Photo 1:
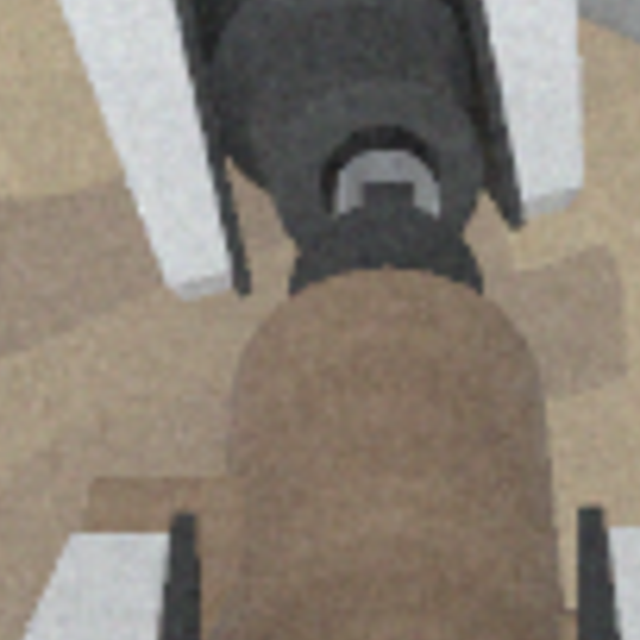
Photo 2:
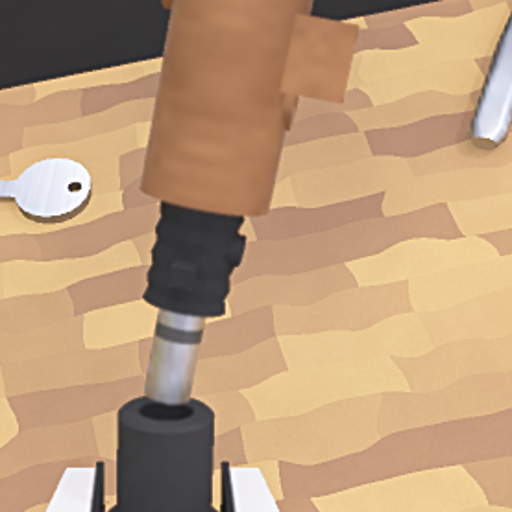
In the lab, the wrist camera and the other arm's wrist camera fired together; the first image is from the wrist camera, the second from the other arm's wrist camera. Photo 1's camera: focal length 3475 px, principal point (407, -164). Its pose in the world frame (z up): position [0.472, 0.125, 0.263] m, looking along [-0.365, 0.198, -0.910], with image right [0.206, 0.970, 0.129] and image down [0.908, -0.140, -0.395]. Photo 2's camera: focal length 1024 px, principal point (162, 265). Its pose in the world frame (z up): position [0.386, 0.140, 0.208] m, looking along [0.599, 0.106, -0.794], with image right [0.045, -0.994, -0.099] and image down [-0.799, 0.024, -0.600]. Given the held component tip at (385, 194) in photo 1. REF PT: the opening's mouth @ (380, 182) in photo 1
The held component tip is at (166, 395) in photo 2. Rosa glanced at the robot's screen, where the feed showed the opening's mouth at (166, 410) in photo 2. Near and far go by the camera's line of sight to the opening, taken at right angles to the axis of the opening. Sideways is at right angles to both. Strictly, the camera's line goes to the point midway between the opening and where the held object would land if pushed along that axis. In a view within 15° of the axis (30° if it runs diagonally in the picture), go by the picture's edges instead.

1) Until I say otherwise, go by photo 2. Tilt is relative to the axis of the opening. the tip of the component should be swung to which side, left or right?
right
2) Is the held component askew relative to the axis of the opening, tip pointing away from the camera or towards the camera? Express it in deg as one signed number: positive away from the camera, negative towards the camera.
-1.0
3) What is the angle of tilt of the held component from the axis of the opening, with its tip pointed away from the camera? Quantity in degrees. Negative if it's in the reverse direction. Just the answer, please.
-1.0
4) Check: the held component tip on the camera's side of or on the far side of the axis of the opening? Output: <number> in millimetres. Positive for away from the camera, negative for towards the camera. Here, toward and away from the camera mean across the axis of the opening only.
0.0
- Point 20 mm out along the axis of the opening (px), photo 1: (466, 388)
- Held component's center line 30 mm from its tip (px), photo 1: (388, 574)
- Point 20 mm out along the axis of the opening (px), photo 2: (170, 197)
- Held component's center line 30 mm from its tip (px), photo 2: (229, 71)
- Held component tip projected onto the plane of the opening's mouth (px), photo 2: (166, 410)
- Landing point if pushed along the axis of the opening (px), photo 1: (379, 182)
